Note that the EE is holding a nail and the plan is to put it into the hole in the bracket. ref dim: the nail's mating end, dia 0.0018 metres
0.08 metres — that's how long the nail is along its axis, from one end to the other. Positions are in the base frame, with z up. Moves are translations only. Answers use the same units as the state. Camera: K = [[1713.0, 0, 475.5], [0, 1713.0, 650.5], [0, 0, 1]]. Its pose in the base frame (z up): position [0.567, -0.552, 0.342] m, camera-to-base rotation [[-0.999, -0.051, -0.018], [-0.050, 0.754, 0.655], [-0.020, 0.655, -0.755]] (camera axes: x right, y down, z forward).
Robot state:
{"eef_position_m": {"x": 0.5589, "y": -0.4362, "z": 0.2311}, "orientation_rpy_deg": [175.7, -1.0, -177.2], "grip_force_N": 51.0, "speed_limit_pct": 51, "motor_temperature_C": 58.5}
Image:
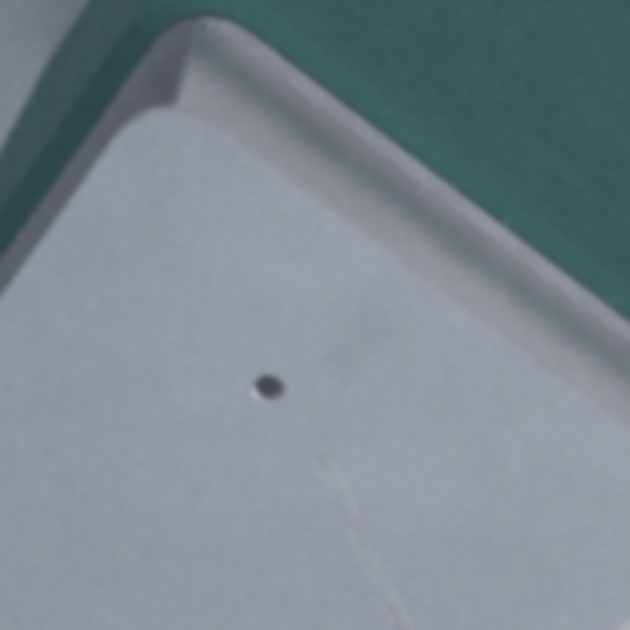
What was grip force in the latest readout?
51.0 N
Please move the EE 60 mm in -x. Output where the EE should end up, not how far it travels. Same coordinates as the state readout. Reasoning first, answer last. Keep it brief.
Now at {"x": 0.5589, "y": -0.4362, "z": 0.2311}
Move by {"x": -0.0600, "y": 0.0000, "z": 0.0000}
x: 0.5589 - 0.0600 = 0.4989
y: -0.4362 + 0.0000 = -0.4362
z: 0.2311 + 0.0000 = 0.2311
Answer: {"x": 0.4989, "y": -0.4362, "z": 0.2311}
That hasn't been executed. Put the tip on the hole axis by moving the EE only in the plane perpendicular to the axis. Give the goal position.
{"x": 0.5660, "y": -0.4389, "z": 0.2311}
